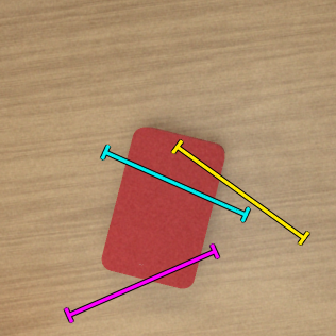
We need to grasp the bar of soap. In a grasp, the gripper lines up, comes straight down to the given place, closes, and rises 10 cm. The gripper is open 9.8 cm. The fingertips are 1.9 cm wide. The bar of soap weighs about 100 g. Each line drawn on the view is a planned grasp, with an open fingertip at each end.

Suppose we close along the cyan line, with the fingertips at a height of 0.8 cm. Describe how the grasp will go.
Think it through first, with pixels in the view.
Open fingertips: (105, 152) and (245, 214)
Way in: clear.
The fingers overlap it by 1.8 cm from their tips.
Width at the pads: 6.0 cm
Once gripped, the pads press on it about 10° from head-on.
Weight: about 100 g
Center of mass: (166, 204), 1.3 cm horizontally from the middle of where it's gripped
The pads can hold that.
Answer: It's held firmly, and lifts cleanly.
